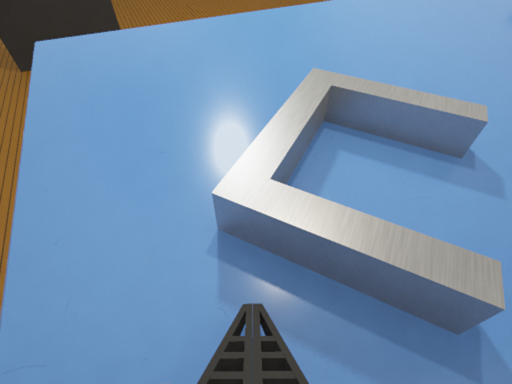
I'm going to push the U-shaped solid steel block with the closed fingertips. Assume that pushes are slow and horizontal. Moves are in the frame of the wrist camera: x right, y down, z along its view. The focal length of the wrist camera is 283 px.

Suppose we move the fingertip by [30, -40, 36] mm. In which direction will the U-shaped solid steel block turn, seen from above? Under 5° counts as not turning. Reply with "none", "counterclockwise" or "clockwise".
none
